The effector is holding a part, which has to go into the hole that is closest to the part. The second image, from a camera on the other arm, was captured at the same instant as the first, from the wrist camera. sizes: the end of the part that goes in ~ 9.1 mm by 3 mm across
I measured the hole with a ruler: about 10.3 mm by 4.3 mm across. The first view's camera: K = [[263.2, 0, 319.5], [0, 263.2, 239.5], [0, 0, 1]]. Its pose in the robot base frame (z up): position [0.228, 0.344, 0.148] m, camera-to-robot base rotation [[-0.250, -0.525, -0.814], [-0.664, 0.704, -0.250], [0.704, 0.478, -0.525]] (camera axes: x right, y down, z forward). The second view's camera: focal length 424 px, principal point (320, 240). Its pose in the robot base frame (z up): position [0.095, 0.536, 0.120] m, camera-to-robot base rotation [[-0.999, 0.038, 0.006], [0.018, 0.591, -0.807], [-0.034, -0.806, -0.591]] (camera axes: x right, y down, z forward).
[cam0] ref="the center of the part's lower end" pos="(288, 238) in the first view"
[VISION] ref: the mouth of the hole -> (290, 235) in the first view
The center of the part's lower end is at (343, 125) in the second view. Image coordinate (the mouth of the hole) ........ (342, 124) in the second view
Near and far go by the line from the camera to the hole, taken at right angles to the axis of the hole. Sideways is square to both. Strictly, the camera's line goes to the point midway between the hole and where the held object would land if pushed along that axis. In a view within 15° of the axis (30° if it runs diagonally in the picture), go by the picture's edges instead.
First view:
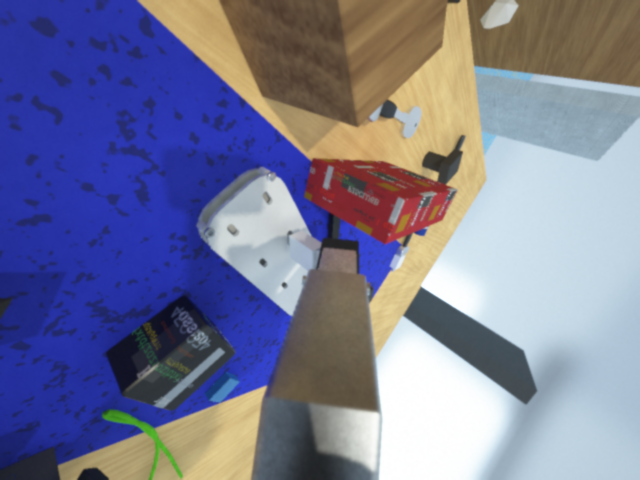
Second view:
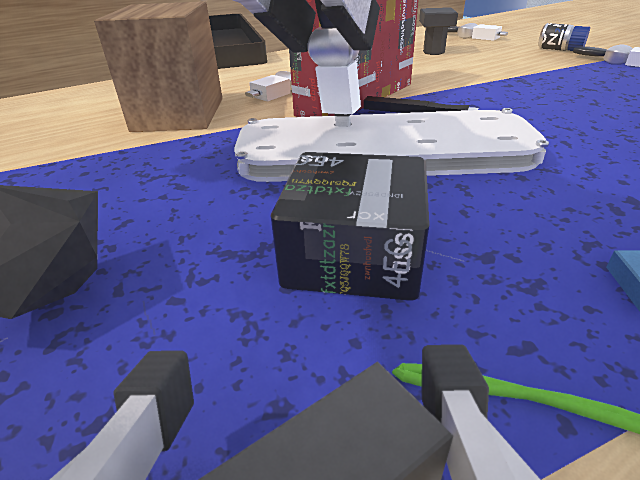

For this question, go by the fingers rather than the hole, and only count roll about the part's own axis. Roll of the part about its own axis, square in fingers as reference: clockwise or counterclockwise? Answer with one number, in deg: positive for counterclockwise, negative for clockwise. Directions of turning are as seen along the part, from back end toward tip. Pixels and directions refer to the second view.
0
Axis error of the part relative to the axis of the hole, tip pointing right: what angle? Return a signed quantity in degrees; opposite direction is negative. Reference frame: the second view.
+7
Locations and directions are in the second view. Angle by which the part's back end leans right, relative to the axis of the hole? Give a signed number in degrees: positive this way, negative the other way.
-7
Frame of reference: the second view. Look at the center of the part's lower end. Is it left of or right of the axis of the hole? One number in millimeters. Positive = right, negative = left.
+0.3
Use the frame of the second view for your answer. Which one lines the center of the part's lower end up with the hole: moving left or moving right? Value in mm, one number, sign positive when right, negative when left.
-0.3
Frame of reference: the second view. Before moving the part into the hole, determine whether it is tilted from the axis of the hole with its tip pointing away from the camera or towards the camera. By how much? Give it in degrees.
away, 1 degree
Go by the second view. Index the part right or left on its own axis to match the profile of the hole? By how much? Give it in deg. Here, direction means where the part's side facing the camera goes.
right, 29 degrees
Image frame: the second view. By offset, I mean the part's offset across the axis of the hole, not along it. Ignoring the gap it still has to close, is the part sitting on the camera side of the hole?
Yes
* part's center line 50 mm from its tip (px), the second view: (331, 26)
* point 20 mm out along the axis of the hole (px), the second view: (342, 87)
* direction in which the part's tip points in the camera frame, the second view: [0.15, 0.79, 0.59]
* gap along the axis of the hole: 0.6 mm
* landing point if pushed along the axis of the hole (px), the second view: (343, 126)
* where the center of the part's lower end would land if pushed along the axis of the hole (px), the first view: (287, 238)
